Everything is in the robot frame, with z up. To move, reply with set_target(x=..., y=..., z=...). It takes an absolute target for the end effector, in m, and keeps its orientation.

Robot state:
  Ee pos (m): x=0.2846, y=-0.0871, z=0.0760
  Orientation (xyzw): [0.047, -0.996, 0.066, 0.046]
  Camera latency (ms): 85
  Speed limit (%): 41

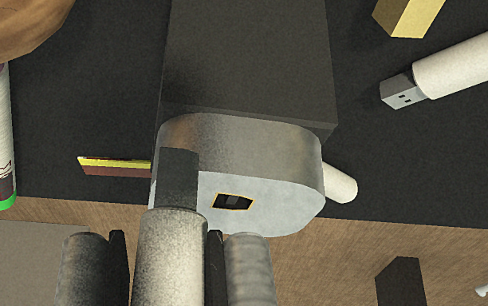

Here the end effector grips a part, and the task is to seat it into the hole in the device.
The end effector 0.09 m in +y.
set_target(x=0.2846, y=0.0029, z=0.0760)
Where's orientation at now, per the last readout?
[0.047, -0.996, 0.066, 0.046]
